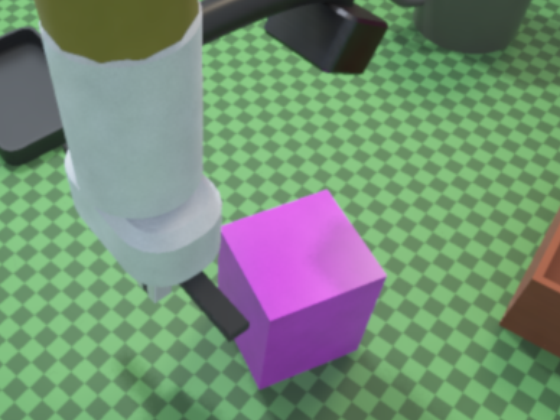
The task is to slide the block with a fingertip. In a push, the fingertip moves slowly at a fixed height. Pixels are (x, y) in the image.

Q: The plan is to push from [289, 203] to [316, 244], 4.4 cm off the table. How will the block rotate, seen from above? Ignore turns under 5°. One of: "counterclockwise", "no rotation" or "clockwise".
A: clockwise
